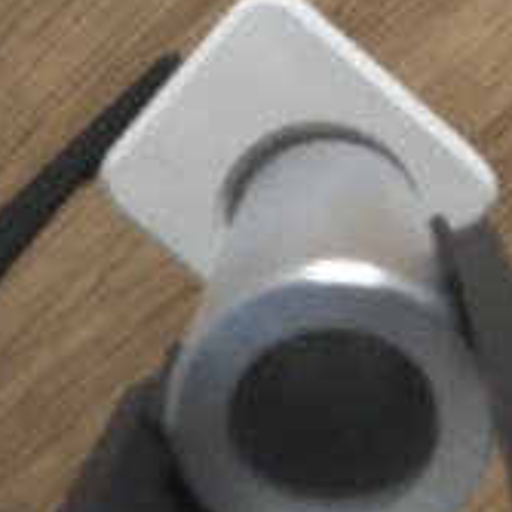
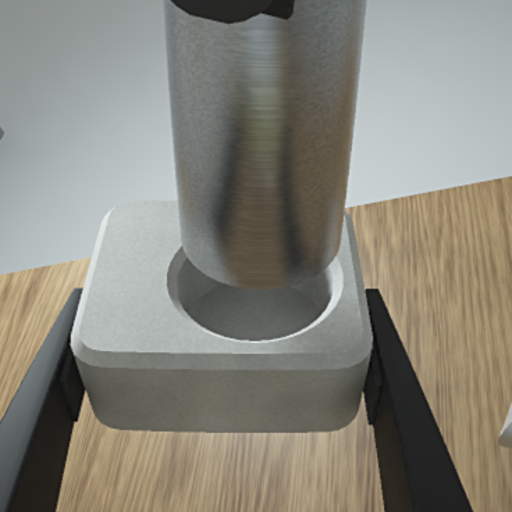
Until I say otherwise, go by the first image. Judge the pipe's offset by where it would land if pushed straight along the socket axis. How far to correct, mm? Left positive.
2.1 mm
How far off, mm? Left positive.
-2.1 mm
